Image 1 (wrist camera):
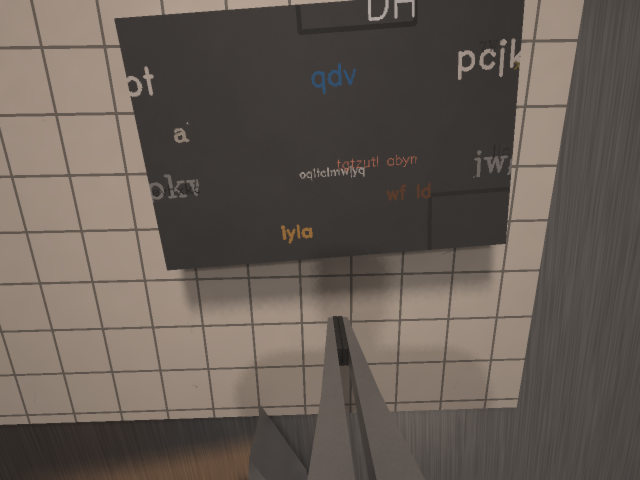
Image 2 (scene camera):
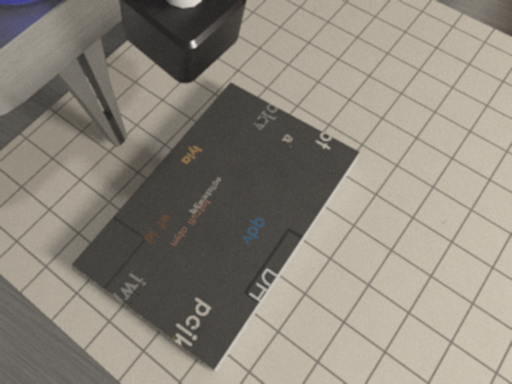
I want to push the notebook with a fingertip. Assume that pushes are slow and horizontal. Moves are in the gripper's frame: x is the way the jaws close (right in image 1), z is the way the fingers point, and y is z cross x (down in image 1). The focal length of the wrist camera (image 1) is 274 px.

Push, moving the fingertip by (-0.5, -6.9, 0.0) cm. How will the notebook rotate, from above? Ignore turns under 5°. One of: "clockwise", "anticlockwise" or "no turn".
no turn
